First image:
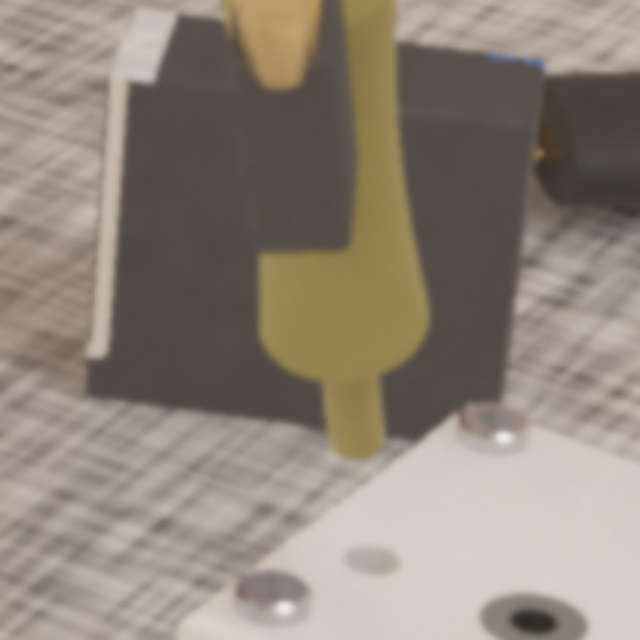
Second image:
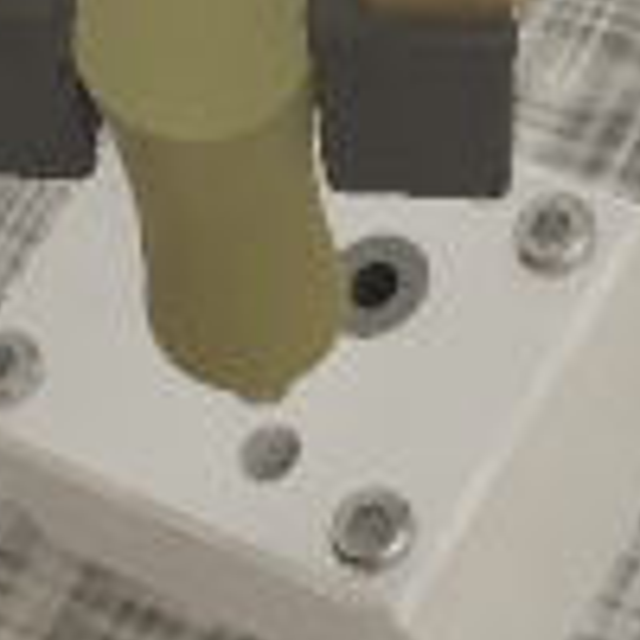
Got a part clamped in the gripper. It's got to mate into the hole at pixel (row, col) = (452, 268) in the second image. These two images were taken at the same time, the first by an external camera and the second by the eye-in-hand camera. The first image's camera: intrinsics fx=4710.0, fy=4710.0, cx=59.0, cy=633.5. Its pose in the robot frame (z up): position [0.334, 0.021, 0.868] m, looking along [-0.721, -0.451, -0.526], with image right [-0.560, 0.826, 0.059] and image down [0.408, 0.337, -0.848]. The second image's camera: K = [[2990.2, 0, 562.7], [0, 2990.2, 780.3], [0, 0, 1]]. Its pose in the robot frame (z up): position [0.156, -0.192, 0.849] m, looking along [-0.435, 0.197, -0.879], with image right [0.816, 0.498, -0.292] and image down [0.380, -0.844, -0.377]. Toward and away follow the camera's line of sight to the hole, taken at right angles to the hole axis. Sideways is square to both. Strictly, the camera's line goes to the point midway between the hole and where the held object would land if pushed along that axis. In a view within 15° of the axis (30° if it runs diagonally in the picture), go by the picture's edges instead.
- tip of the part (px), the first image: [357, 441]
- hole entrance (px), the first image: [372, 560]
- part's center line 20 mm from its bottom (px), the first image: [338, 270]
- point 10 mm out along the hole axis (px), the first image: [384, 456]
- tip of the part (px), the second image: [261, 378]
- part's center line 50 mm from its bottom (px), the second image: [197, 37]
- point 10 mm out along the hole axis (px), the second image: [216, 387]
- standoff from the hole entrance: 14 mm
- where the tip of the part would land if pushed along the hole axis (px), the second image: [334, 473]
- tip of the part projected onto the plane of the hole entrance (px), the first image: [341, 590]
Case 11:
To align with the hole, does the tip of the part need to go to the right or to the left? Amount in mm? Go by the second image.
left, 3 mm
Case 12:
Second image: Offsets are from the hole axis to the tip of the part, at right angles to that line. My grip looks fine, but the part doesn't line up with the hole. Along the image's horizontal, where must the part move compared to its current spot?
To the left of it.
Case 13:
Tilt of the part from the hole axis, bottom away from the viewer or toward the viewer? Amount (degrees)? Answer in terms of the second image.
away, 18 degrees
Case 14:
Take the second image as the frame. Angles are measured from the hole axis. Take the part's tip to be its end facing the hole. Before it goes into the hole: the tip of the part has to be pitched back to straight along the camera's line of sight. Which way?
Toward the lens
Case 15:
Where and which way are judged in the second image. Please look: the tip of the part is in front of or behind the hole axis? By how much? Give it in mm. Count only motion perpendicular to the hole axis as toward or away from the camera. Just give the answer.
in front, 5 mm
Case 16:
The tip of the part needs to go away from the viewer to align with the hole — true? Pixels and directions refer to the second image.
yes
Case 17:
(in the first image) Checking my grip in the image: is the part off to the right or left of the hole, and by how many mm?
Left, 2 mm
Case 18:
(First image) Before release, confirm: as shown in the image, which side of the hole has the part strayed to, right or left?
Left
